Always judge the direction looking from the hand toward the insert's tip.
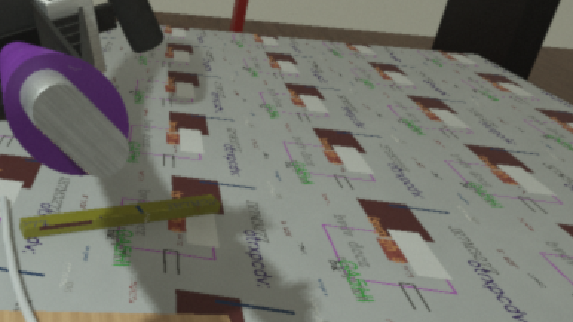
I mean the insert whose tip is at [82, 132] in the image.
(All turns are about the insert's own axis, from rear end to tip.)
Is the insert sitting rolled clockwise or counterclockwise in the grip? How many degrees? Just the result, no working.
30 degrees clockwise
